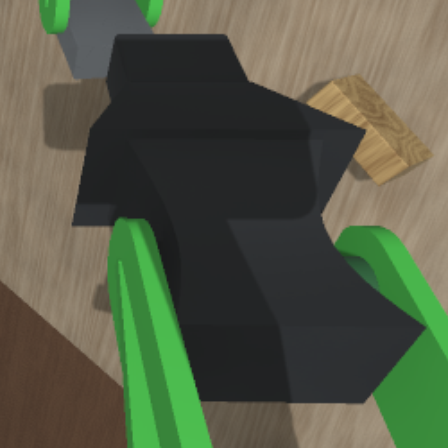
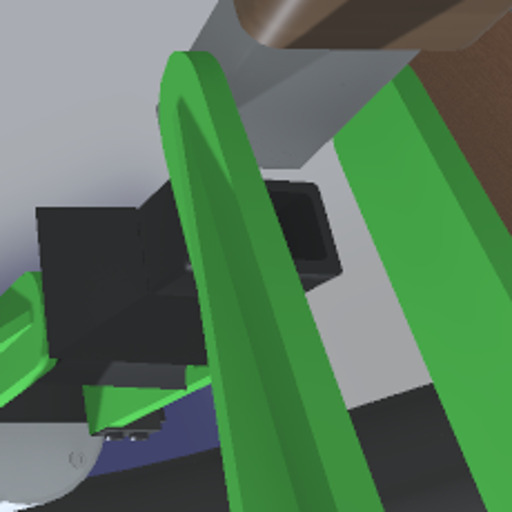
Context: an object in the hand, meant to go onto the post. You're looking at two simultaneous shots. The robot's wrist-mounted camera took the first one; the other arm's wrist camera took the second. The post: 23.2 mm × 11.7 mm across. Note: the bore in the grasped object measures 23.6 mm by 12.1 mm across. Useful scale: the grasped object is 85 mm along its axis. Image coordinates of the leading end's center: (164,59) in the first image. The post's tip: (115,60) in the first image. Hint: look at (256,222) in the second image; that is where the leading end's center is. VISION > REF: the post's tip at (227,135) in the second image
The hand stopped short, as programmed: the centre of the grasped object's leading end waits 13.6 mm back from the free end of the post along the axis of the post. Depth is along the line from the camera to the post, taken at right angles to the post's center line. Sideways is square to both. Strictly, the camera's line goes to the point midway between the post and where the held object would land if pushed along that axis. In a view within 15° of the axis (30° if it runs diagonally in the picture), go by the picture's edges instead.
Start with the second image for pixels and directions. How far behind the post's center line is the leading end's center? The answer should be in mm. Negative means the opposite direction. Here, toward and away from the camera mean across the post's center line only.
-1.9
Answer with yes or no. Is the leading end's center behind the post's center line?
No
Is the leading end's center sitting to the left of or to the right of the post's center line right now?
Right
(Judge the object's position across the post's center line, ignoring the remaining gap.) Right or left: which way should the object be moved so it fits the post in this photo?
left
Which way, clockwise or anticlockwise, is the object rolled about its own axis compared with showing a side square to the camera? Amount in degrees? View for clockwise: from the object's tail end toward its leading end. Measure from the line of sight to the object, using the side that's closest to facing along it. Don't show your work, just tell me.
Anticlockwise, 32°
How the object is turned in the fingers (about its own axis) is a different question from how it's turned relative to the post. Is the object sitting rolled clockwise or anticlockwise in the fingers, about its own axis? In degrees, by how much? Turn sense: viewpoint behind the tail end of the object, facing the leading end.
Anticlockwise, 2°
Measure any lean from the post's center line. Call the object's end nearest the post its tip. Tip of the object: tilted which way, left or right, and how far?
5° to the right
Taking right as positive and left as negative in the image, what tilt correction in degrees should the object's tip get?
-5°
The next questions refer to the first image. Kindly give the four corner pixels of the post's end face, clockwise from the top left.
(78,46), (160,41), (151,74), (72,79)
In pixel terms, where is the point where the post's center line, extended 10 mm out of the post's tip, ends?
(126,83)
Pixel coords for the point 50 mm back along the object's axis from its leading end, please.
(218,209)
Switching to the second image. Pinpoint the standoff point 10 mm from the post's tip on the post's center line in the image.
(210,157)
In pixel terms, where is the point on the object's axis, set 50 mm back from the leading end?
(152,294)
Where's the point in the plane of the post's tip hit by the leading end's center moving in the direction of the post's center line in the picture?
(284,195)
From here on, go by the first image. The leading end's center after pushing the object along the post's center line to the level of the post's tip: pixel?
(147,28)
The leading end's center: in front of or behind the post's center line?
In front
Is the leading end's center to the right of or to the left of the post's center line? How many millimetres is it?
Right, 11.3 mm
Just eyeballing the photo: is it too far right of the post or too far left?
It's too far right.
